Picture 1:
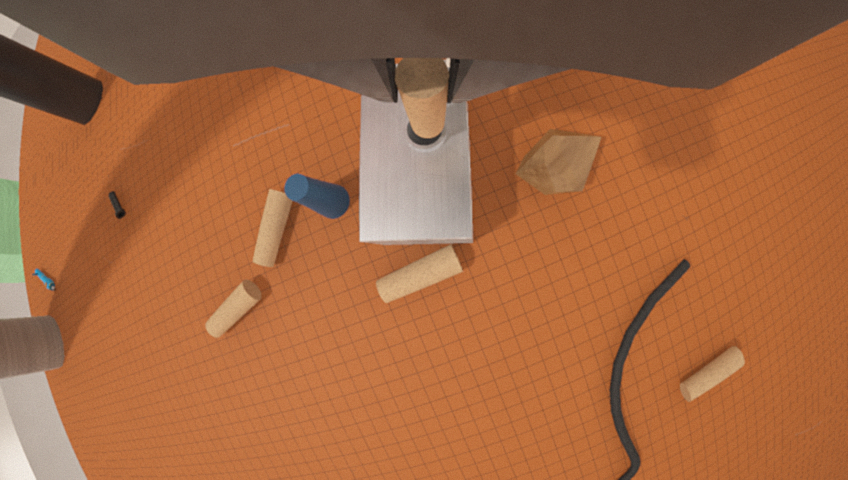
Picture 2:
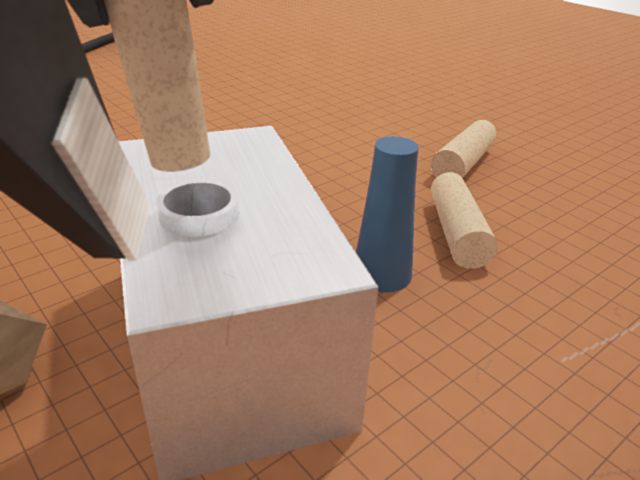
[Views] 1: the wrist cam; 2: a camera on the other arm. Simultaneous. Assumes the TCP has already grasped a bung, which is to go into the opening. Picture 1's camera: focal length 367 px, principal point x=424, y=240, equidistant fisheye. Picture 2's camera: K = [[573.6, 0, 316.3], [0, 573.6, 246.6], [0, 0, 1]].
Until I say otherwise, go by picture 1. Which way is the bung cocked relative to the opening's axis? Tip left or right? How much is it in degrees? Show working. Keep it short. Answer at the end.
Tip at x=427, y=122
30 mm back along its center line: x=423, y=88
If it were straight, that would be at x=414, y=85
The difference has a component of 7.4 px right
At about 3.58 px/mm, that's 7.4 / 3.58 = 2.1 mm
Its rear end leans asin(2.1 / 30) = 4° that way, so its tip points left
So: 4° left
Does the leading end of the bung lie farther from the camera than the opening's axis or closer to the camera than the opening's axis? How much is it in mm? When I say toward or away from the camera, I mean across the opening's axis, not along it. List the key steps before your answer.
Picture 1: tip at x=427, y=122, opening at x=424, y=128
Picture 2: tip at x=180, y=158, opening at x=197, y=198
Let g be the gap along the axis, d the offset away from picture 1's camera, and s the offset to the right in picture 1
s ≈ 1.9 mm
In picture 1 it looks 1.7 mm out along the axis: 0.37 g + 0.93 d - 0.02 s = 1.7
In picture 2 it looks 8.2 mm out along the axis: 0.87 g - 0.45 d - 0.2 s = 8.2
Solving: g = 9.0 mm, d = -1.7 mm
So: 1.7 mm closer
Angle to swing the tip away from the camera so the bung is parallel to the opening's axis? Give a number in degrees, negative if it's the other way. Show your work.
If it were straight, the bung would be seen about 22° from end-on
It's seen about 19° from end-on
Its rear end leans 22 - 19 = 3° closer to the camera, so its tip points farther from the camera
So: -3
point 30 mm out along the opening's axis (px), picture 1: x=411, y=95
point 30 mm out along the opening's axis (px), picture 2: x=181, y=51
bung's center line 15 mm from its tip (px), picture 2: x=164, y=83
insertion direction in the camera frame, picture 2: [-0.03, 0.82, 0.57]
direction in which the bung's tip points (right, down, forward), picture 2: [0.07, 0.83, 0.56]
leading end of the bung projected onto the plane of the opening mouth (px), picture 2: x=185, y=197
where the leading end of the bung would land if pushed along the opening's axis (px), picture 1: x=430, y=130
